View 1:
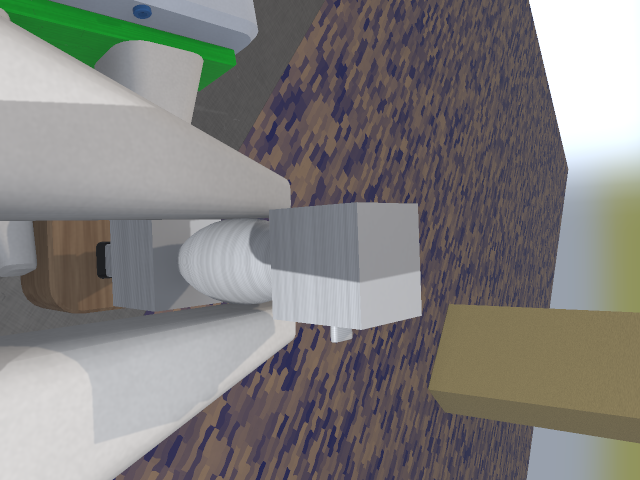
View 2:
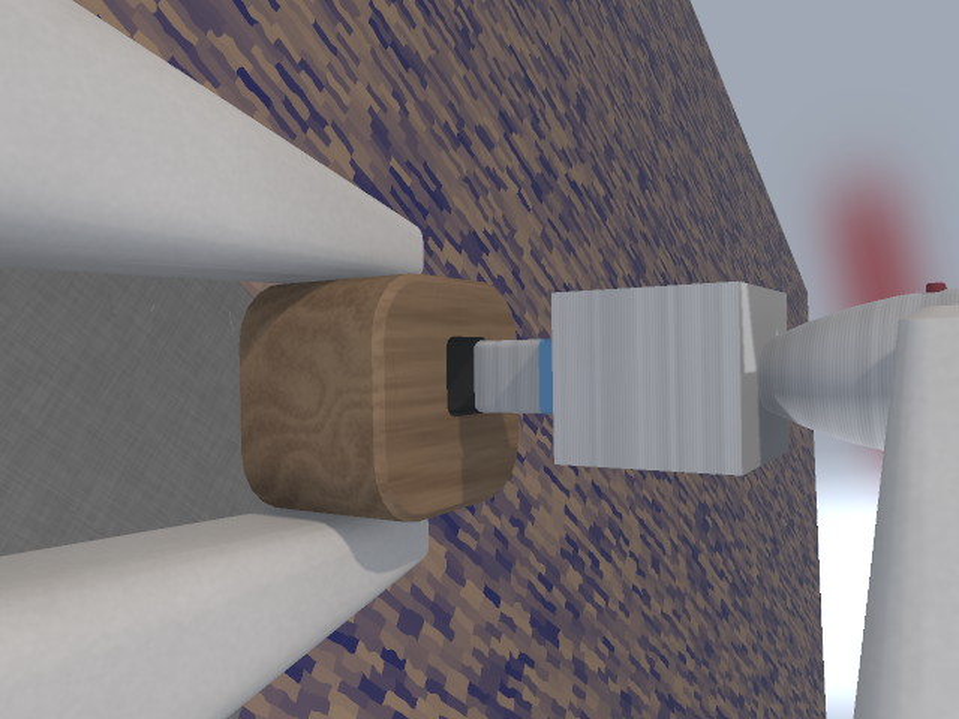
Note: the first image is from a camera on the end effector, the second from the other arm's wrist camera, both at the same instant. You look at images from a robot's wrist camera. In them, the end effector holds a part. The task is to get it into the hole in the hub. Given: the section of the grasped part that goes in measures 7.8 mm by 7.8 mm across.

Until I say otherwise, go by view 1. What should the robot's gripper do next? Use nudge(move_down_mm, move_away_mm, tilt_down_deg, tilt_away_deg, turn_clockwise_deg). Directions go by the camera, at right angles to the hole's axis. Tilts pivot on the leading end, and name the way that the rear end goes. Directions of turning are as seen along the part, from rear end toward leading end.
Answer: nudge(0.0, 0.0, 0, 0, 0)
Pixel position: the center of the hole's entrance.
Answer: (114, 259)
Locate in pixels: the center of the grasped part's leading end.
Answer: (120, 259)
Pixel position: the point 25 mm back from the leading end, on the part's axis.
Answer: (176, 260)
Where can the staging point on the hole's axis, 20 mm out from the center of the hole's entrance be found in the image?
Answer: (156, 260)
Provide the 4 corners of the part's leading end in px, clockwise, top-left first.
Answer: (103, 244), (134, 242), (135, 274), (105, 277)
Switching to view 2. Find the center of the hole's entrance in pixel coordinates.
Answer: (468, 375)
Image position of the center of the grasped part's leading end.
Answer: (491, 375)
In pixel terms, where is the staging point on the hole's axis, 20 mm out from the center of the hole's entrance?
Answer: (634, 375)
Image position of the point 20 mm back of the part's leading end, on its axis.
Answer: (664, 375)
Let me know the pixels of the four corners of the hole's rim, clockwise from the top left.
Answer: (447, 338), (486, 339), (488, 410), (448, 415)
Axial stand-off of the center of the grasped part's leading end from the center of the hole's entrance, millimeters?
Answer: 3 mm
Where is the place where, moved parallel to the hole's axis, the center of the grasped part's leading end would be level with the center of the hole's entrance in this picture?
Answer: (468, 375)
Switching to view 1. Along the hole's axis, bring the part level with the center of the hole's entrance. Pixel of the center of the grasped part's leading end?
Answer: (114, 259)
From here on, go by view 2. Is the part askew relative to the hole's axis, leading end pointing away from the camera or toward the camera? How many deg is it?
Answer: 0.0 deg
